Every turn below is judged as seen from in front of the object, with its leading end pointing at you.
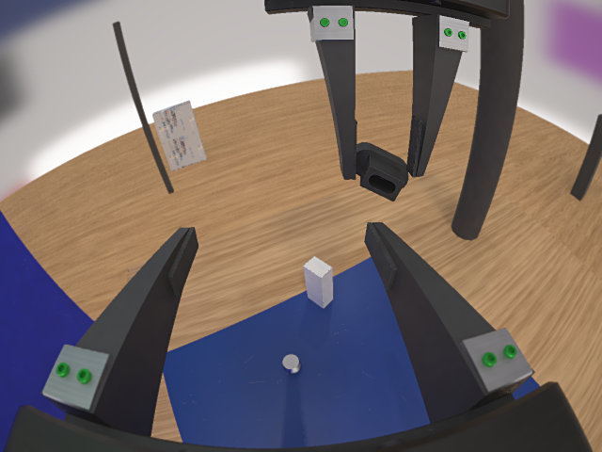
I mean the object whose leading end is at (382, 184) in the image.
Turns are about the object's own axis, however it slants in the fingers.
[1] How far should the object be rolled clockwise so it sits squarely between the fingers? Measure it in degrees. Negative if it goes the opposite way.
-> -24
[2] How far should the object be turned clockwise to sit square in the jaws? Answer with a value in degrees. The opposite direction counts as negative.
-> -24
